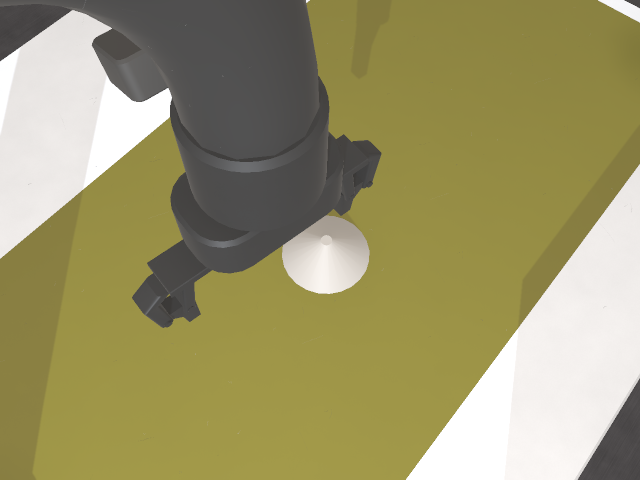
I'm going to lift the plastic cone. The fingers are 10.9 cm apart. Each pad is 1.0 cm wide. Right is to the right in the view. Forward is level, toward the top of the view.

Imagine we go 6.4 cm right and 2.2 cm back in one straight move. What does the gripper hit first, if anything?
Nothing
